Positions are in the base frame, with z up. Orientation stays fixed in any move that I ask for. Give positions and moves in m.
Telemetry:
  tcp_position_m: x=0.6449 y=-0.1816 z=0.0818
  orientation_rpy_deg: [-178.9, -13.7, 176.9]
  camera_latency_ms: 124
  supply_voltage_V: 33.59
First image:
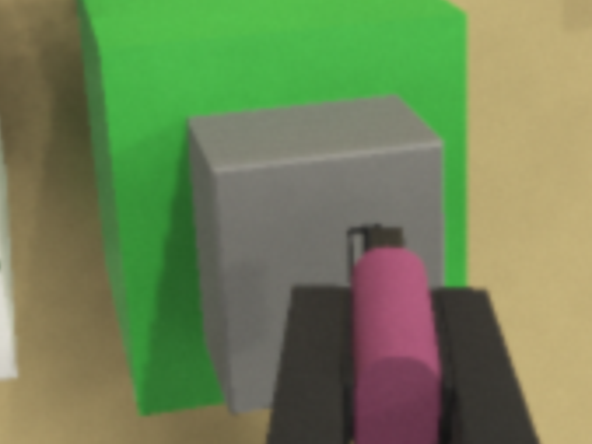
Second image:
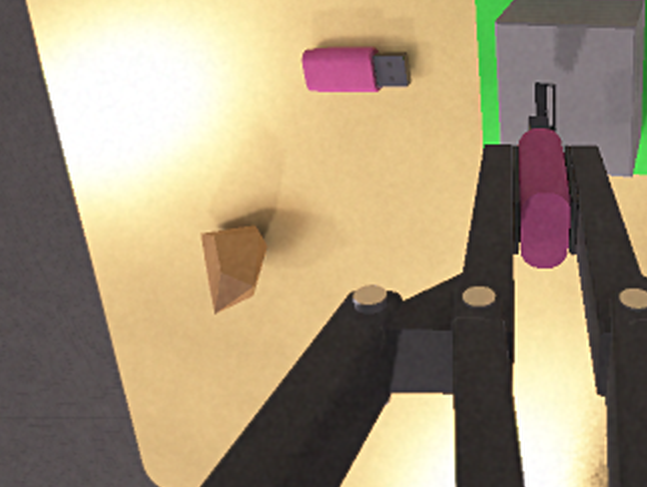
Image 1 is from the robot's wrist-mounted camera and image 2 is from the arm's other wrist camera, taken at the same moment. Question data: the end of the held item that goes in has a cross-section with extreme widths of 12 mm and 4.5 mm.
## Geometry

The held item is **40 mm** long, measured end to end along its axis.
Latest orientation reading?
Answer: [-178.9, -13.7, 176.9]

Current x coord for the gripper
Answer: 0.6449 m

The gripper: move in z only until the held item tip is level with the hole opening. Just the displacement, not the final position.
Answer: x=0.0000 y=0.0000 z=-0.0096
